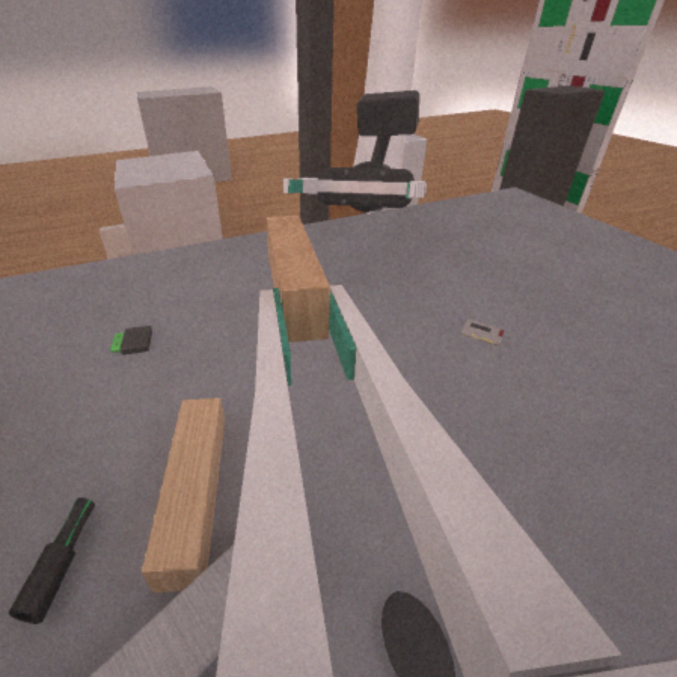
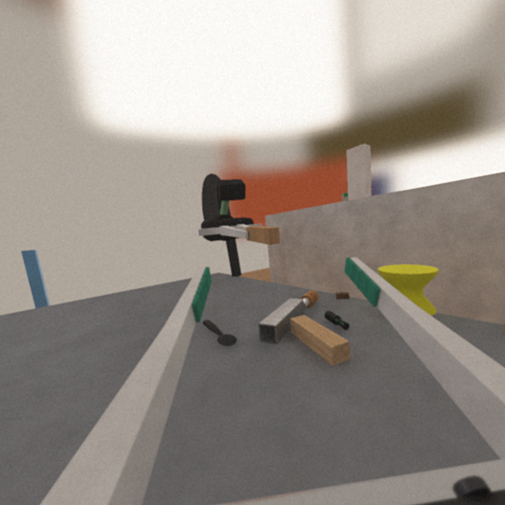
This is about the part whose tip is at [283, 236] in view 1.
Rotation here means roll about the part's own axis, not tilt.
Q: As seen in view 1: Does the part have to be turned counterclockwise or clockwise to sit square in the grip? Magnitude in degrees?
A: 0°
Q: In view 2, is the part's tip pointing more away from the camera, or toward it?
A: toward
